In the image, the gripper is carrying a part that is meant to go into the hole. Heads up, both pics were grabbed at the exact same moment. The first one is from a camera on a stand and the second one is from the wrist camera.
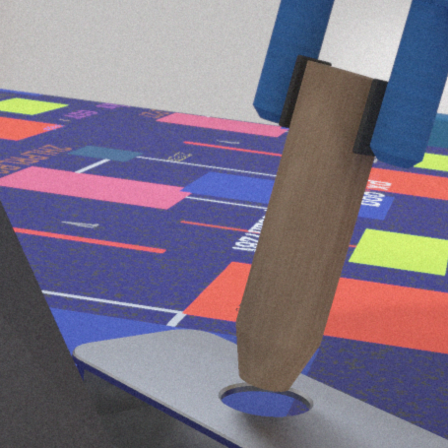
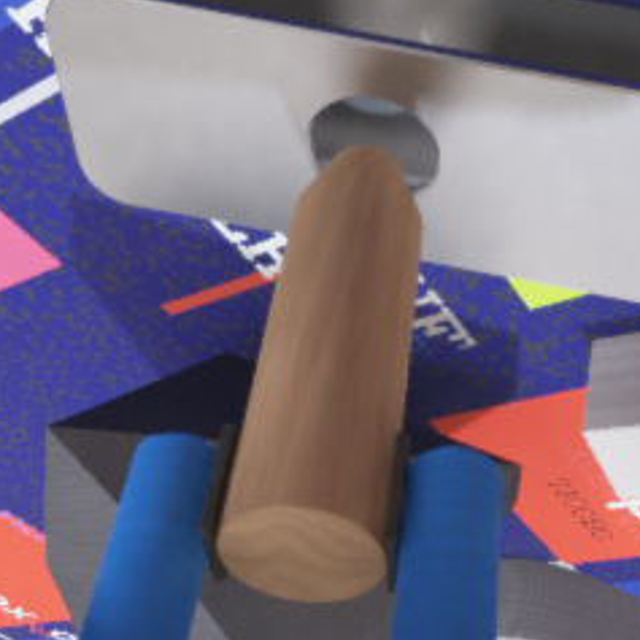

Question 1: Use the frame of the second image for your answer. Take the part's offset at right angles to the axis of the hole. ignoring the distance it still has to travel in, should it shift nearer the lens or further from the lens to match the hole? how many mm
nearer the lens, 0.9 mm
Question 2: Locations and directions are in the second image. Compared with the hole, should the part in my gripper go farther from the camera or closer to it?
It should go closer to the camera.
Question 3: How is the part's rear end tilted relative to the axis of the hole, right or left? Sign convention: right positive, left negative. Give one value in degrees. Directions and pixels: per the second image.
3
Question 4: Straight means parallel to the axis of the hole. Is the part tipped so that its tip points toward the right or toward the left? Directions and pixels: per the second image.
Its tip points toward the left.
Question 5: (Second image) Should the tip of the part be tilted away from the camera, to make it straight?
No
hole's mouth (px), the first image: (266, 398)
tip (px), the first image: (264, 381)
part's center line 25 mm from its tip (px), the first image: (297, 263)
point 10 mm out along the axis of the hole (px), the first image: (271, 351)
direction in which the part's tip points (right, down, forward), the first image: [-0.27, 0.95, 0.16]
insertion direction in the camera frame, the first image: [-0.12, 0.97, 0.21]
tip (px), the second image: (365, 178)
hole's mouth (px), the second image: (372, 154)
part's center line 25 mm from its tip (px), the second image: (345, 301)
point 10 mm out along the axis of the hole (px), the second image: (358, 206)
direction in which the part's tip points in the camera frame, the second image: [0.09, -0.80, 0.59]
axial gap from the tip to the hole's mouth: 3.9 mm
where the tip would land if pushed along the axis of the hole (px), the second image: (371, 158)
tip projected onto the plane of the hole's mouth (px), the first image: (262, 399)
